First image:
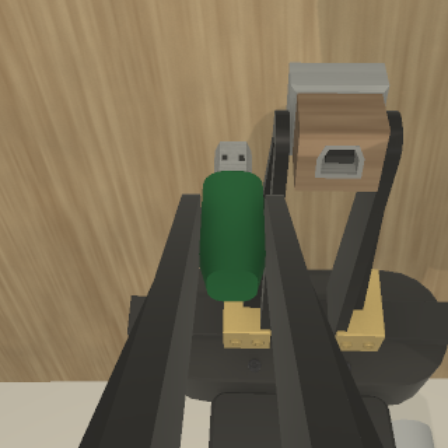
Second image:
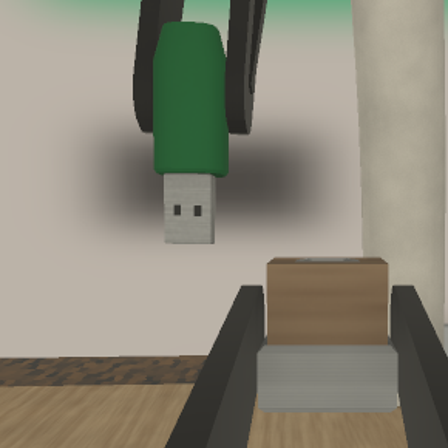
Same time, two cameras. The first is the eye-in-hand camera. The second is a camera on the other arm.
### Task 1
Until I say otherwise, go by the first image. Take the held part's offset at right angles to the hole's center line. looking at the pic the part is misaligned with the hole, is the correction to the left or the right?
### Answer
to the right

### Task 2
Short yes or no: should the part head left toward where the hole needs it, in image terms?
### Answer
No

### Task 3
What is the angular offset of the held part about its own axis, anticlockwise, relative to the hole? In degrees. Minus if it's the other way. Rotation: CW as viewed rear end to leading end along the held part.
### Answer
-0.6

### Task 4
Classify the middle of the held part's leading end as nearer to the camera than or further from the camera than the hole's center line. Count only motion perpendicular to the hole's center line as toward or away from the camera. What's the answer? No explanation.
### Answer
Nearer

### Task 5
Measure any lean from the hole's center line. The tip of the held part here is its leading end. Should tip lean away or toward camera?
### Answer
toward

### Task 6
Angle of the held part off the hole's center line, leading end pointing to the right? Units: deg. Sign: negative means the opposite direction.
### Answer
-1.2

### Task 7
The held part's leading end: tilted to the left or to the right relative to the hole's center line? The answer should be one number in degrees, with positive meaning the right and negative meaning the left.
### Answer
-1.2
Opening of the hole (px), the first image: (340, 162)
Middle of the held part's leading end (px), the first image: (233, 153)
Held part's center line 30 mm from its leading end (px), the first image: (232, 258)
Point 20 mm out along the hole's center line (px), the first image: (348, 229)
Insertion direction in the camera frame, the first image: [0.04, -0.73, 0.68]
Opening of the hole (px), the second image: (327, 260)
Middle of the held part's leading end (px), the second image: (191, 243)
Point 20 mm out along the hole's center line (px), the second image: (327, 140)
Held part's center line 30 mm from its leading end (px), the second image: (191, 69)
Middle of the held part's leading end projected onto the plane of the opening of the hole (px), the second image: (192, 258)
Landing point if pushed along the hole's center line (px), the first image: (233, 145)
